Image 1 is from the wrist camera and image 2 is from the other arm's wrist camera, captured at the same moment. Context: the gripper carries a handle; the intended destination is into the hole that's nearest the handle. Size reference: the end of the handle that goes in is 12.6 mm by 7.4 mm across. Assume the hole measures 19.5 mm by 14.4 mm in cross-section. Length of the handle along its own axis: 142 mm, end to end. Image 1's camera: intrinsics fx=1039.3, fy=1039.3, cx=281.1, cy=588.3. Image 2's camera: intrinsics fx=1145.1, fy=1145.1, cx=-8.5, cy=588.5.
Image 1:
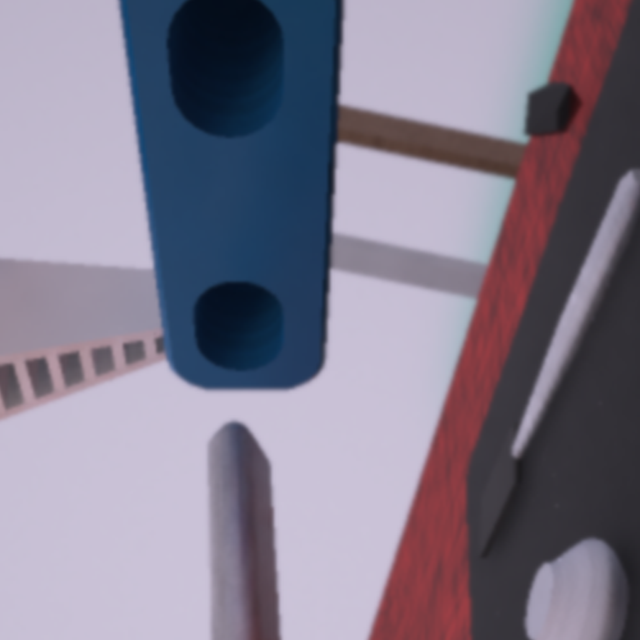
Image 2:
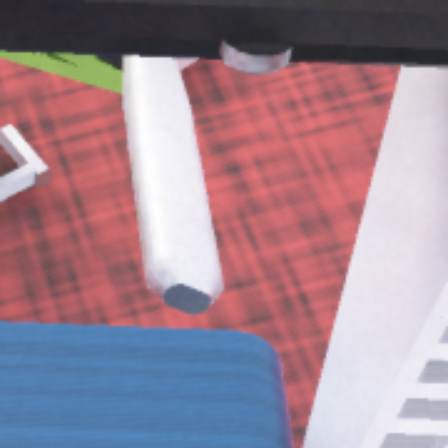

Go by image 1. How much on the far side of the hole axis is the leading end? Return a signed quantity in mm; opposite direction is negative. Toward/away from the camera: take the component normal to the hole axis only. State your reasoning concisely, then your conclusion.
Image 1: leading end at (238, 437), hole at (238, 328)
Image 2: leading end at (187, 299), hole at (159, 388)
Let g be the gap along the axis, d the offset away from image 1's camera, and s the offset to the right in image 1
s ≈ 0.5 mm
In image 1 it looks 16.4 mm out along the axis: 0.7 g + 0.71 d = 16.4
In image 2 it looks 4.9 mm across the axis (right is positive): 0.99 d - 0.13 s = 4.9
Solving: g = 18.3 mm, d = 5.0 mm
=> 5.0
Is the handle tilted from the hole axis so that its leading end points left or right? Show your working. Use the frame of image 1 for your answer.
Leading end at (238, 437)
30 mm back along its center line: (244, 599)
If it were straight, that would be at (234, 603)
The difference has a component of 10.6 px right
At about 7.16 px/mm, that's 10.6 / 7.16 = 1.5 mm
Its tail end leans asin(1.5 / 30) = 3° that way, so its leading end points left
=> left
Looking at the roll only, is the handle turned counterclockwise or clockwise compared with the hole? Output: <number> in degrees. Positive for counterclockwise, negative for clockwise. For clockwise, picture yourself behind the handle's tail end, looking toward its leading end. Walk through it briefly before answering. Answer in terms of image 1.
Across its leading end, its midline runs from (225, 441) to (251, 432)
Matched to the hole, that would run from (224, 437) to (253, 436)
So it's rolled about 24° counterclockwise
=> 24
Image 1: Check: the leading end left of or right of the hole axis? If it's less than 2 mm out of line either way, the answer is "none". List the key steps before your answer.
Leading end at (238, 437), hole at (238, 328)
Gap along the axis ≈ 18.3 mm
Pushed straight in, it lands at (241, 350)
Its miss has a component of 2.8 px right
Scale that way ≈ 6.17 px/mm
Offset = 2.8 / 6.17 = 0.5 mm
=> none
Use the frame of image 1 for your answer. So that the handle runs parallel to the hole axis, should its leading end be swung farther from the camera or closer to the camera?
closer
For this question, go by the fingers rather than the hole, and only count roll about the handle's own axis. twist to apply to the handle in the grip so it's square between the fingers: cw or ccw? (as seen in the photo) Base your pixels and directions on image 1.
cw
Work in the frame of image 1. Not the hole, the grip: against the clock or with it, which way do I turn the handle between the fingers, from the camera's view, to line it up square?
with
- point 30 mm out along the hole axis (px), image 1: (234, 477)
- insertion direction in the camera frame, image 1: [0.00, -0.85, 0.52]
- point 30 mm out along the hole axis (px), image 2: (150, 245)
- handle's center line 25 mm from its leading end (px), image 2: (171, 198)
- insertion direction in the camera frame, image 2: [-0.03, 0.83, -0.55]
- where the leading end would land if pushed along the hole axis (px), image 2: (195, 390)
